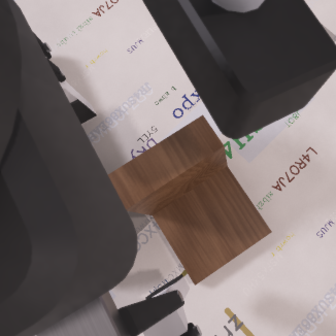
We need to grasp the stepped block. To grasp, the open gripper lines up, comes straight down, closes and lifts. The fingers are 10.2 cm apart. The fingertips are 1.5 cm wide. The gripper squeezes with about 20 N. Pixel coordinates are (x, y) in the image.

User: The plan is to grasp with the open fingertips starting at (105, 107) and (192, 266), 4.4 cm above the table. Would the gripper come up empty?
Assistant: No.
